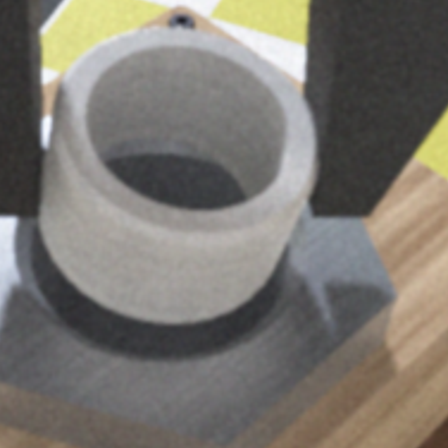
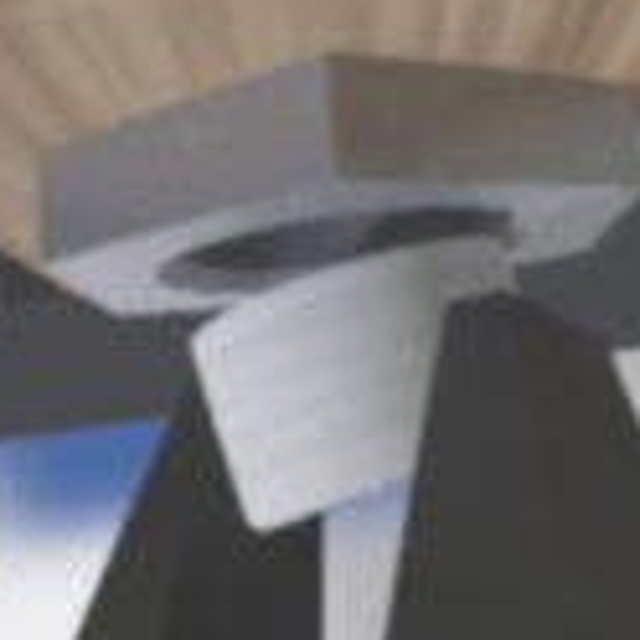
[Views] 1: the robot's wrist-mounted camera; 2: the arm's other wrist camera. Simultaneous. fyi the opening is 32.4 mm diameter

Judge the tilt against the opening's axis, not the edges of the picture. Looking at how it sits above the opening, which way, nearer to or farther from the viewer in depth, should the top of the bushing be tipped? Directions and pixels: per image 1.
Away from the viewer
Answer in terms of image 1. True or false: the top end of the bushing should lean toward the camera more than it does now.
False
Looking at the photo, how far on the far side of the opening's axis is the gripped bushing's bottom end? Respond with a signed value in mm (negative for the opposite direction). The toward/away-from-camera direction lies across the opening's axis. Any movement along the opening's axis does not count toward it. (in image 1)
1
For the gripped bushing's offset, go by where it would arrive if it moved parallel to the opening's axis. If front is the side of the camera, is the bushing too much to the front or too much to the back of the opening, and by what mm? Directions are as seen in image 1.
Too much to the back, 1 mm.
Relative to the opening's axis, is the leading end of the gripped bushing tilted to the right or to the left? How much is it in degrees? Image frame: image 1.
8° left
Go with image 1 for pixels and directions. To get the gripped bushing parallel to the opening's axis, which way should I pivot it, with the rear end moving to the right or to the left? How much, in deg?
8° left
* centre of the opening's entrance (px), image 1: (160, 237)
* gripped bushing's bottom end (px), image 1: (161, 213)
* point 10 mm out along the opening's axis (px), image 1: (162, 182)
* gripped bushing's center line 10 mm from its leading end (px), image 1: (176, 164)
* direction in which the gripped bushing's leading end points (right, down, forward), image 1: [-0.14, 0.58, 0.80]
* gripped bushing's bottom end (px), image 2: (347, 296)
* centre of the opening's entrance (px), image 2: (347, 255)
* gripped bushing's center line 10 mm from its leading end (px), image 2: (381, 400)
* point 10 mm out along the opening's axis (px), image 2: (361, 363)
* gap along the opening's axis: 4 mm
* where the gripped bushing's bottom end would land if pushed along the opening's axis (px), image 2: (342, 255)
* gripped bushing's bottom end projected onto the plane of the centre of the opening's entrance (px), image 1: (160, 233)
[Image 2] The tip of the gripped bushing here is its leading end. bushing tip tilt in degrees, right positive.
-10
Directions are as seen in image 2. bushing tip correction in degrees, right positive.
10
